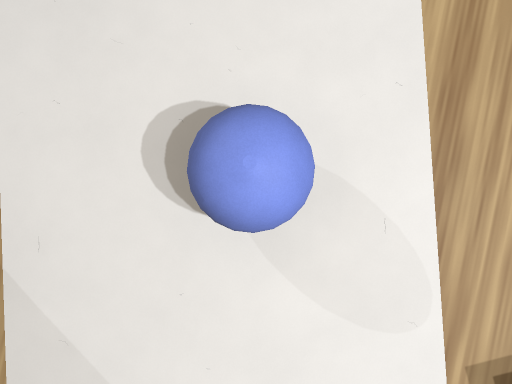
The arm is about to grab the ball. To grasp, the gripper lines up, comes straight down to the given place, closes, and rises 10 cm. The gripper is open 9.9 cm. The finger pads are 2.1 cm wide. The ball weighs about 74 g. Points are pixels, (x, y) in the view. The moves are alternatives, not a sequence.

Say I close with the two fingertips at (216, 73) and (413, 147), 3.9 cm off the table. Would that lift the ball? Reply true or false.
false

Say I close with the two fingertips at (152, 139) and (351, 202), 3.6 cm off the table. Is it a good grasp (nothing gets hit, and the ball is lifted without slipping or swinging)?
Yes.

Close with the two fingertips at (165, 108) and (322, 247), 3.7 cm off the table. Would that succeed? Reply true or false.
true

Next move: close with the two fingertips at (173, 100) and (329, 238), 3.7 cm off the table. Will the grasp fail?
No

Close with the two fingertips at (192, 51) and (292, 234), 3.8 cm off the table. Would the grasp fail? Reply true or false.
false

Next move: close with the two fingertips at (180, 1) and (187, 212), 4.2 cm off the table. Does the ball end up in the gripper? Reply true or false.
false

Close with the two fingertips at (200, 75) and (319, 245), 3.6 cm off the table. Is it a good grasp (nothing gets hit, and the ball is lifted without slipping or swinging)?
Yes.

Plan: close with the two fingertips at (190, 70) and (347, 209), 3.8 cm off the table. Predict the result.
It's held firmly, and lifts cleanly.
